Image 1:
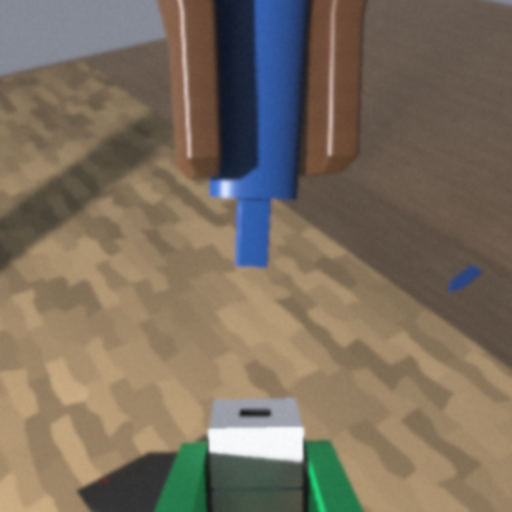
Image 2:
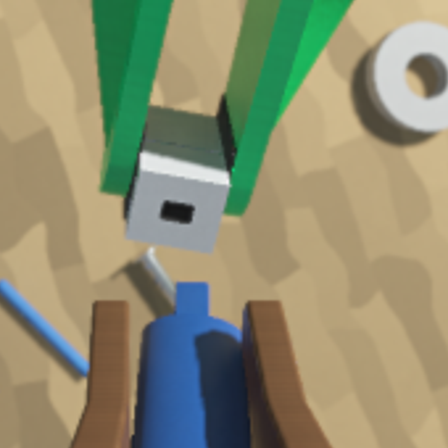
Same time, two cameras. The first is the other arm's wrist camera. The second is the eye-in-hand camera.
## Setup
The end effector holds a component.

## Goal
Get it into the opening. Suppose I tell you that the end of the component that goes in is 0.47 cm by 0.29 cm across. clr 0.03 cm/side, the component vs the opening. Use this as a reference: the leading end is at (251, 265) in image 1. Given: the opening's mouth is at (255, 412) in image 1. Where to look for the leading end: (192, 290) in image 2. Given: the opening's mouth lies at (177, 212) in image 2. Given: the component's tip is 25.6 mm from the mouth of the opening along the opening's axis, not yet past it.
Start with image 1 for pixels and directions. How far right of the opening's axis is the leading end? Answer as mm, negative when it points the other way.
0
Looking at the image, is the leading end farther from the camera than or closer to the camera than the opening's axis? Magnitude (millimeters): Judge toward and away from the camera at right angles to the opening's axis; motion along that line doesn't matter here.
closer, 3 mm
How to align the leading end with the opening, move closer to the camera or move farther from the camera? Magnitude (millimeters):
farther, 3 mm
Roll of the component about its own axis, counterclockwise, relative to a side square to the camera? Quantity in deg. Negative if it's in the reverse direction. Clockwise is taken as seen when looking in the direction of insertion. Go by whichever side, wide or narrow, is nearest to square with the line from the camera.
12
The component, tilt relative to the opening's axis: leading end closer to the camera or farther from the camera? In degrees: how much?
0°
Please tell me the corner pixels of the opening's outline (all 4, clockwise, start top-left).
(240, 409), (270, 408), (270, 416), (239, 416)
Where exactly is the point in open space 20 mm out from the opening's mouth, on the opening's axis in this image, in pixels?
(252, 298)
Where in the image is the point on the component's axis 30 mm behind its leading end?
(260, 41)
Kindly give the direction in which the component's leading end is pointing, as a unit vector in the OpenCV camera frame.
[-0.04, 0.95, 0.31]
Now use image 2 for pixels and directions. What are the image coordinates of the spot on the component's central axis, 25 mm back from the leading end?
(191, 426)
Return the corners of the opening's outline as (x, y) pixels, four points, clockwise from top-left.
(163, 200), (194, 206), (190, 224), (159, 218)
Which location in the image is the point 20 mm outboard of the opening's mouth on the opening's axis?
(183, 286)
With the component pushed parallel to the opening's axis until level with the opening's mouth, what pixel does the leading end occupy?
(182, 194)
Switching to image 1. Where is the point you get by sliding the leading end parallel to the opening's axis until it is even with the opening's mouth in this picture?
(254, 420)
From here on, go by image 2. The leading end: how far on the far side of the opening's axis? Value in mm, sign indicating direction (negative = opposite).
-3
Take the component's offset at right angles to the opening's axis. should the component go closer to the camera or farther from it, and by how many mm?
farther from the camera, 3 mm
